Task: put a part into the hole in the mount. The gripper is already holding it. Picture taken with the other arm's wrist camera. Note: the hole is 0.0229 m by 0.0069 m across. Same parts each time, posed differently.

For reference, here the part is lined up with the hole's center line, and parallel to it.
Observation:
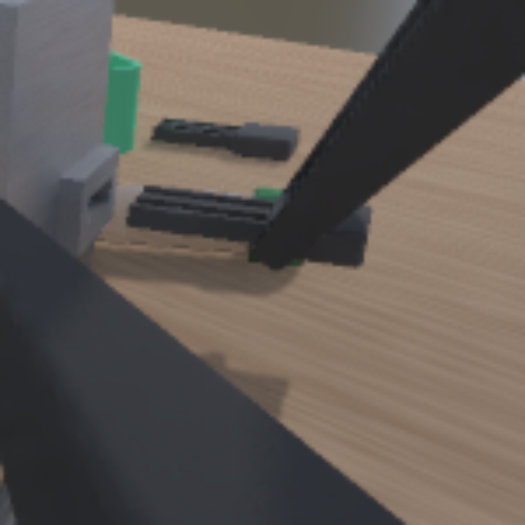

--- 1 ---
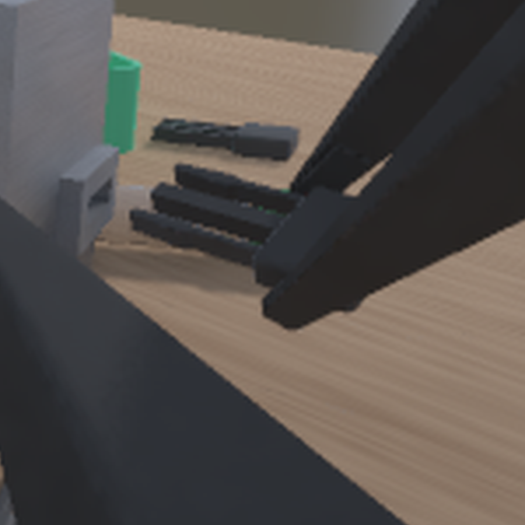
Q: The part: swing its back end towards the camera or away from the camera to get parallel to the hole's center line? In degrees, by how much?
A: 20 degrees away

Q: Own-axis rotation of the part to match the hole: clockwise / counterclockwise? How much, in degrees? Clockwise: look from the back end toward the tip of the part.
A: 26 degrees clockwise

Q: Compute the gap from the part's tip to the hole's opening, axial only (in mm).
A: 16

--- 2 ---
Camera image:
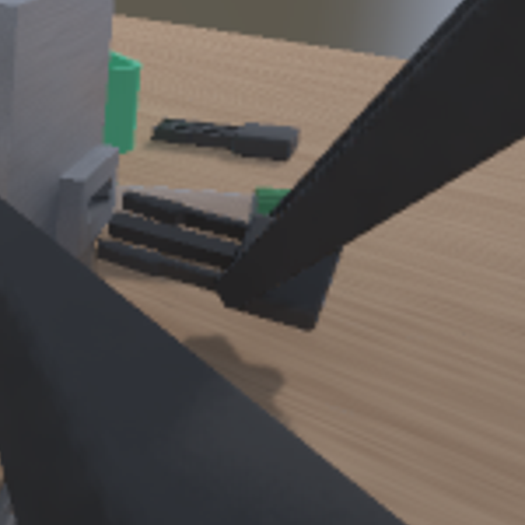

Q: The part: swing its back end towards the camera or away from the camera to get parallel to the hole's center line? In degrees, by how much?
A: 1 degree away

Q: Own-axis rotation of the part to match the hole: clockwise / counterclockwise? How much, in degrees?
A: 29 degrees clockwise

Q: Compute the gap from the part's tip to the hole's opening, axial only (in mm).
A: 3

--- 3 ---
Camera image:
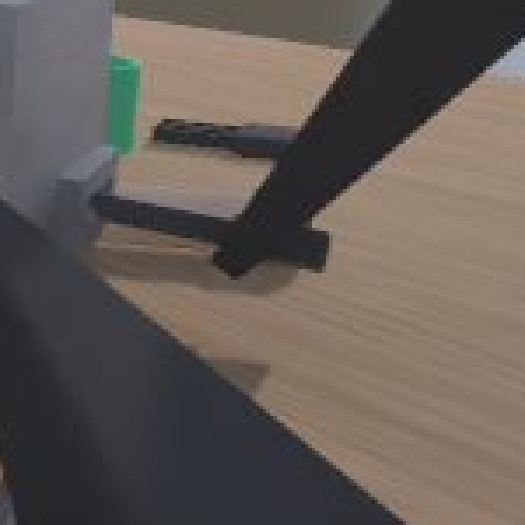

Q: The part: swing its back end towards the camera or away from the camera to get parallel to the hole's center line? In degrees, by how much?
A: 1 degree towards

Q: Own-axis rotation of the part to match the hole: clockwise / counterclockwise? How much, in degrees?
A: 21 degrees counterclockwise

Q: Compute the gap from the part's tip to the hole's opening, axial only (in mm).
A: 2

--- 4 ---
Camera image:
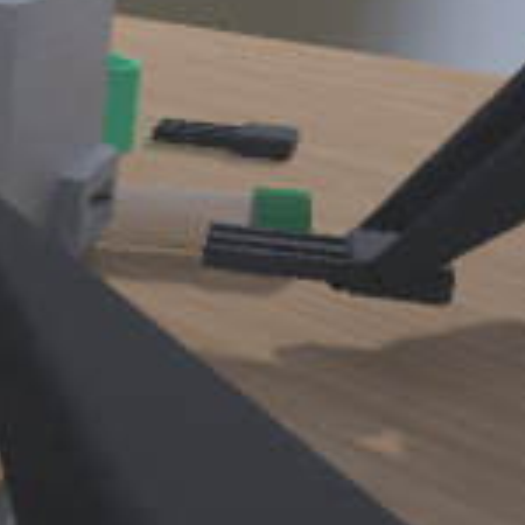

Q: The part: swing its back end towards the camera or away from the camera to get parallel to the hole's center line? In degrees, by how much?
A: 5 degrees towards

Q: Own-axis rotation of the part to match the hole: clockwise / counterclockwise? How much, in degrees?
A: 0 degrees

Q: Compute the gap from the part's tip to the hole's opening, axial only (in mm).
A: 25

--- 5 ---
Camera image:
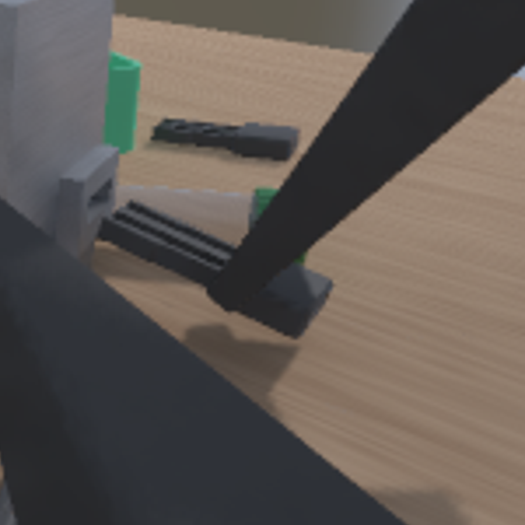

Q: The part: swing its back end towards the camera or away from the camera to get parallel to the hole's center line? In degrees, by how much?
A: 3 degrees away

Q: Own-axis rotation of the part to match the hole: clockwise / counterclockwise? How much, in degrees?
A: 0 degrees

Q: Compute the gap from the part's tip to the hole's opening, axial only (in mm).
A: 3

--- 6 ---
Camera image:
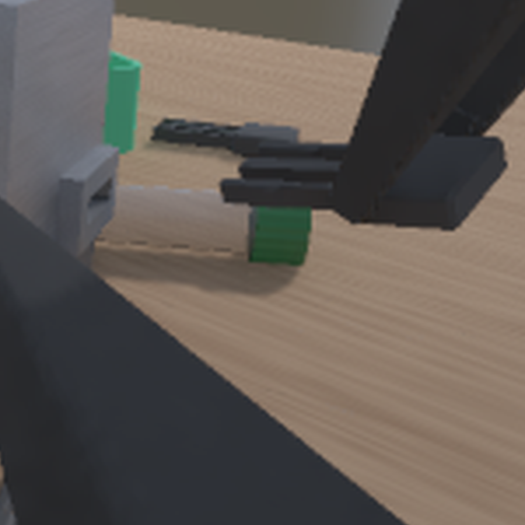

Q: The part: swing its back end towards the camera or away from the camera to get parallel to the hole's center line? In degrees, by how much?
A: 25 degrees away

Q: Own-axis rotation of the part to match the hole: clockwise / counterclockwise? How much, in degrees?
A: 17 degrees clockwise

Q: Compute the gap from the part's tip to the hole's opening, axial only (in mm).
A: 32

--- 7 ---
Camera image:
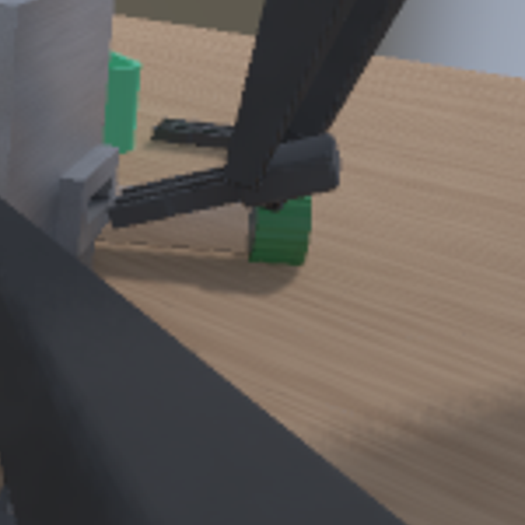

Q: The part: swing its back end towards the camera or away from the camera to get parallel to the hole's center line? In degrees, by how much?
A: 3 degrees away

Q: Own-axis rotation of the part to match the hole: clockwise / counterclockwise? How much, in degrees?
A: 0 degrees

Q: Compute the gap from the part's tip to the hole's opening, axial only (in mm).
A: 3
